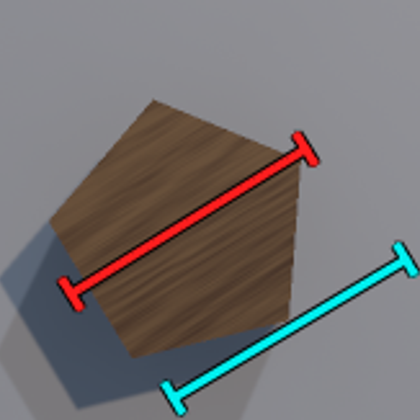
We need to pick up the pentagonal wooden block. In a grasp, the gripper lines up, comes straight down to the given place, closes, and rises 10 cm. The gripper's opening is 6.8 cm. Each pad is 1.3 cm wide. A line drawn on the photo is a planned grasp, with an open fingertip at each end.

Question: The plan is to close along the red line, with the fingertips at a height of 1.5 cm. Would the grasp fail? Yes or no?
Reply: No
